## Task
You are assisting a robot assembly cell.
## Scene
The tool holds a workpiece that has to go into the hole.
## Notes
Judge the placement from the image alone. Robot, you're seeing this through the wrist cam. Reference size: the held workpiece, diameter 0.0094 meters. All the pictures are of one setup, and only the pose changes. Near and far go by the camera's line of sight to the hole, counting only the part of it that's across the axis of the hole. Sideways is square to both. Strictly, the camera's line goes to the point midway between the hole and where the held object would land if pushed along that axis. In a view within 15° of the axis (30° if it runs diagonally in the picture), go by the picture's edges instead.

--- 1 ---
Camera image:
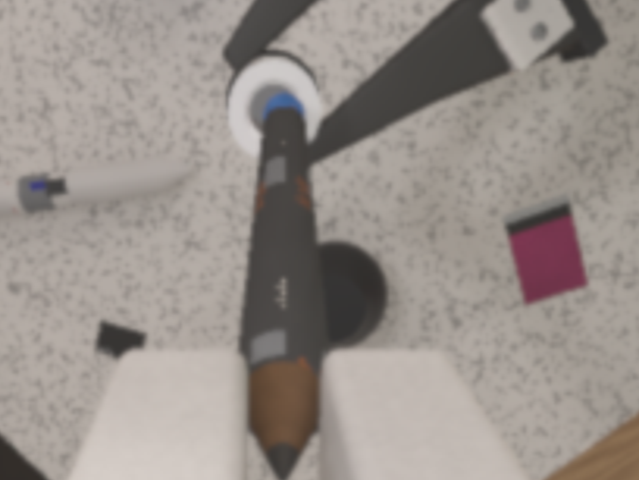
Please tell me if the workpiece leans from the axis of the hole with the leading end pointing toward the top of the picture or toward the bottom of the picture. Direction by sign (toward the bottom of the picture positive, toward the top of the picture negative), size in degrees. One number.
-5
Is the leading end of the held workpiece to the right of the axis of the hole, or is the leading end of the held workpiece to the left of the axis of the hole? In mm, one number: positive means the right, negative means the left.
2.2

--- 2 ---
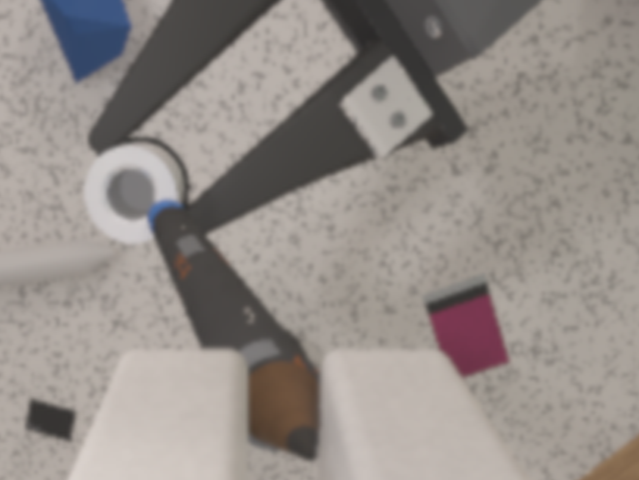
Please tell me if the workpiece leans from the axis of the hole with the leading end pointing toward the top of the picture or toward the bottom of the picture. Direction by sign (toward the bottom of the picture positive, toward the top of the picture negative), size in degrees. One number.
-1
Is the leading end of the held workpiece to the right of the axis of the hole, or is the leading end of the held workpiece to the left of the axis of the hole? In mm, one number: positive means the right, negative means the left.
8.5

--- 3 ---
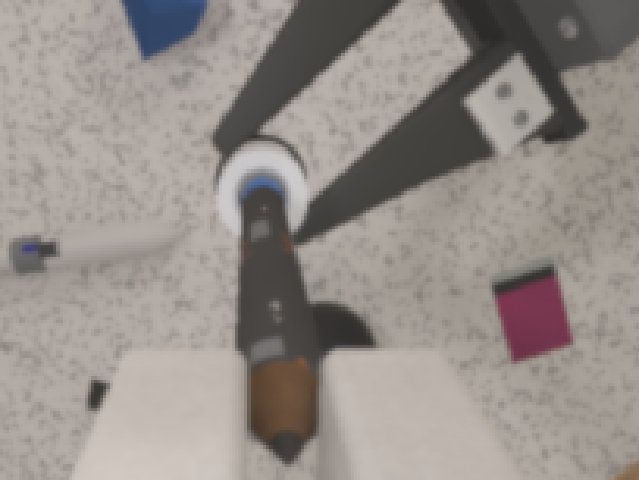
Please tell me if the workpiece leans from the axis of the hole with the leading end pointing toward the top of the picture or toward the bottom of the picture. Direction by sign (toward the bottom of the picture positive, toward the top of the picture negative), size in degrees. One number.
0
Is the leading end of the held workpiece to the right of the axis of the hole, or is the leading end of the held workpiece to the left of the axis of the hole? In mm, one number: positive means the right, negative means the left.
0.0

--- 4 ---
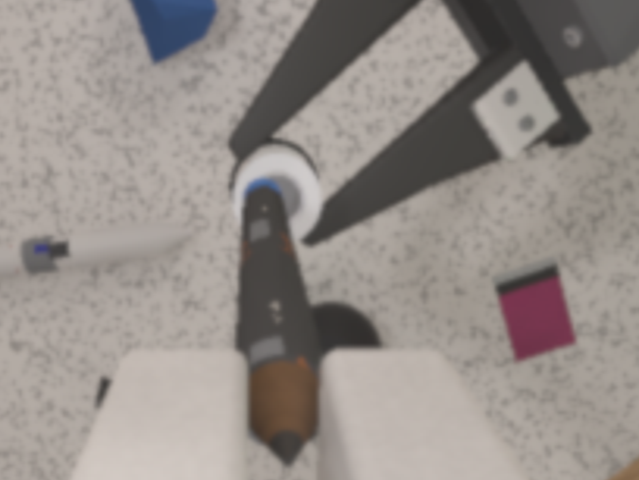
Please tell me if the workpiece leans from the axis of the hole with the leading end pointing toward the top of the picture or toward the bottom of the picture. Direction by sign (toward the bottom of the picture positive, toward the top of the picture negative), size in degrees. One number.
0
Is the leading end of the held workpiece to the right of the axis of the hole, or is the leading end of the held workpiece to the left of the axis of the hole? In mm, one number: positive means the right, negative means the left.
-3.7

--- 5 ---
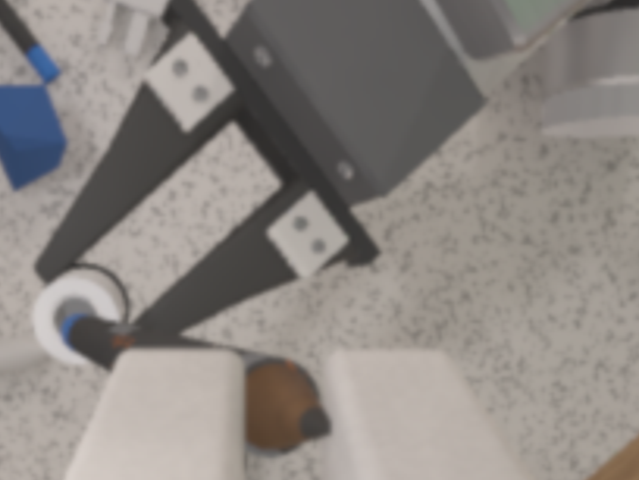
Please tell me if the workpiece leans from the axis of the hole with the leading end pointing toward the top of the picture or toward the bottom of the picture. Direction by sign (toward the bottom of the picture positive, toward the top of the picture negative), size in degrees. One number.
6
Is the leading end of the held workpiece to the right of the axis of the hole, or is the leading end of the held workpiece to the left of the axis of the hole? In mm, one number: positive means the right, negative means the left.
2.2

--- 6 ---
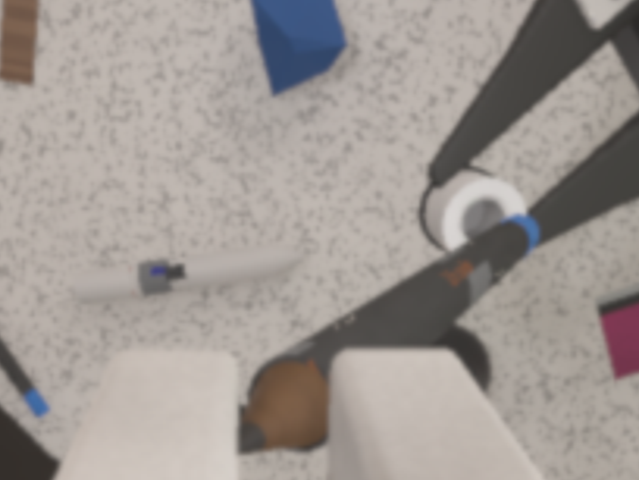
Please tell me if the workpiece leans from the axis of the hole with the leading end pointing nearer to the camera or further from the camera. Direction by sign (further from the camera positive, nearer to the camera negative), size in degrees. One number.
23
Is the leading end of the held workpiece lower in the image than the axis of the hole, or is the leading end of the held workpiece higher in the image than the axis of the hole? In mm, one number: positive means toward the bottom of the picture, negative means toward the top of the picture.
-1.0

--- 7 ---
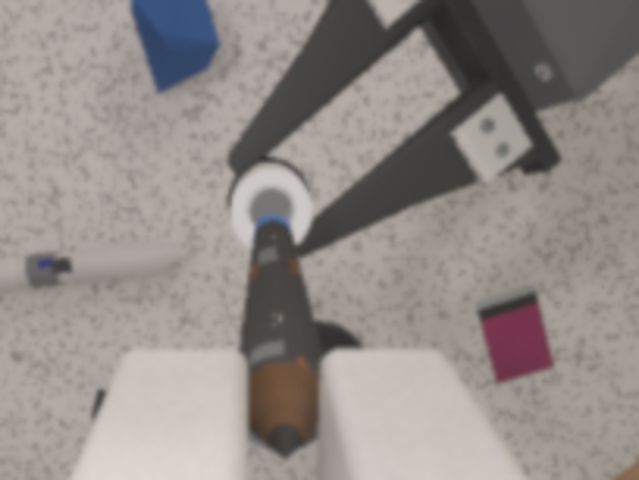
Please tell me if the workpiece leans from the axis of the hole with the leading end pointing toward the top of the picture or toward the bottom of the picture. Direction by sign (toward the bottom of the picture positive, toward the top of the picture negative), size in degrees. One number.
1
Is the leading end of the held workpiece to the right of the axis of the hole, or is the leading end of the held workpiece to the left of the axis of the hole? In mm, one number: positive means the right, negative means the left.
-0.2
